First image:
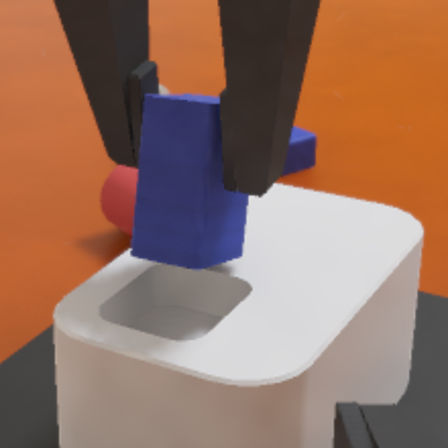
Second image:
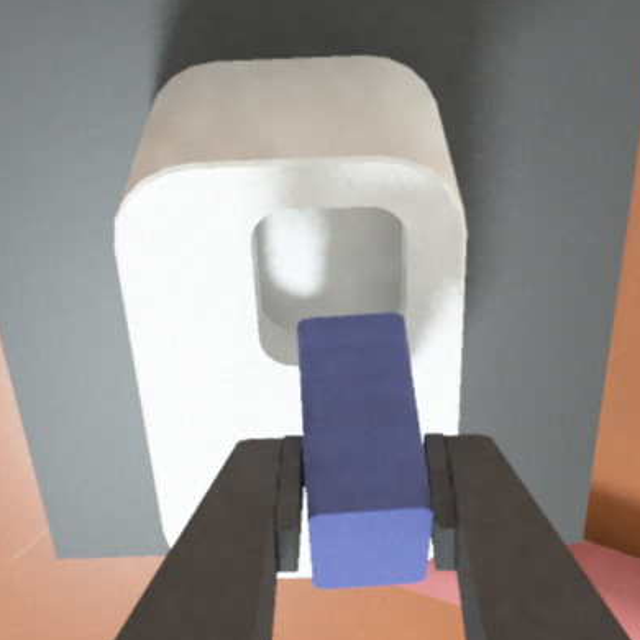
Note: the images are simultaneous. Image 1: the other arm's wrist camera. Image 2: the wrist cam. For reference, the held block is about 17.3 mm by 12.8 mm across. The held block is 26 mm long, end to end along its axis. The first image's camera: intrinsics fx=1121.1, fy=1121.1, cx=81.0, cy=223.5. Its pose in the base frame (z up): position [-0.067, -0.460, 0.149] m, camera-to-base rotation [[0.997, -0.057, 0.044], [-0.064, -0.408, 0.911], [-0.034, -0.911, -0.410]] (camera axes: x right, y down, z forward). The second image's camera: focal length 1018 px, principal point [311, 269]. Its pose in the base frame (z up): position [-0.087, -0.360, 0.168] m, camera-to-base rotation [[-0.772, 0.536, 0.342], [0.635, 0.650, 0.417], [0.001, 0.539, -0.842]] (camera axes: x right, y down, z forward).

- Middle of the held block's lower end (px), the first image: [187, 256]
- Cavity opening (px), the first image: [176, 299]
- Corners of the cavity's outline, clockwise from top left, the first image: [86, 315], [160, 258], [261, 283], [193, 346]
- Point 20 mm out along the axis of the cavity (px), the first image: [176, 181]
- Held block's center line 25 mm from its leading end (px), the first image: [202, 102]
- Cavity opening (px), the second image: [330, 290]
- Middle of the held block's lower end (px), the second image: [351, 359]
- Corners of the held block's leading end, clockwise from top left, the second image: [295, 317], [405, 311], [401, 396], [302, 402]
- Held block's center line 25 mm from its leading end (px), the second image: [369, 546]
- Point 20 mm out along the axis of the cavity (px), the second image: [333, 396]
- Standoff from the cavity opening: 3.7 mm
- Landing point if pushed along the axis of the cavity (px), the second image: [350, 341]
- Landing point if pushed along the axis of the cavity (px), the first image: [187, 276]
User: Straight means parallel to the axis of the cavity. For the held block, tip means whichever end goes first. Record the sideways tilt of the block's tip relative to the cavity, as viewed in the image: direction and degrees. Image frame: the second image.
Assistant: Left, 2.2°
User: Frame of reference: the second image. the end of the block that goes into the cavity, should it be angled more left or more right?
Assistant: right
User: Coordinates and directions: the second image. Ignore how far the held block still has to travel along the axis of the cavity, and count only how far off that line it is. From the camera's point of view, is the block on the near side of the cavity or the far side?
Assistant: The far side.
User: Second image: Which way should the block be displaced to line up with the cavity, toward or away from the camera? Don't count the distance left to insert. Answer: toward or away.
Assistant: toward
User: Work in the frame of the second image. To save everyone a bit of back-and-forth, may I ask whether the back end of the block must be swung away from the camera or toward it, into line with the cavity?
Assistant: Toward
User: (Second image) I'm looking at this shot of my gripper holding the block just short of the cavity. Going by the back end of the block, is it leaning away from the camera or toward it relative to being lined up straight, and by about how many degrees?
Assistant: Away from the camera, 15.4°
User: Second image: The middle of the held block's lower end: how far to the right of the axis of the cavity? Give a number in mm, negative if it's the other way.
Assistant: +2.2
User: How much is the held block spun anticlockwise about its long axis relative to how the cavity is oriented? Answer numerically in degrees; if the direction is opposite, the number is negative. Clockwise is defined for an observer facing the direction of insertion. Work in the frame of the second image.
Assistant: 0.0
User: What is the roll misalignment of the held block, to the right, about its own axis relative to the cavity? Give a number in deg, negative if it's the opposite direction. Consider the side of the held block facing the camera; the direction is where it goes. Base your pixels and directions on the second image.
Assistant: 0.0
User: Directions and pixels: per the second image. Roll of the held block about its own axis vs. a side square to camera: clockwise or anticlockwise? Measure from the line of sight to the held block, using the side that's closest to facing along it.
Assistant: Clockwise
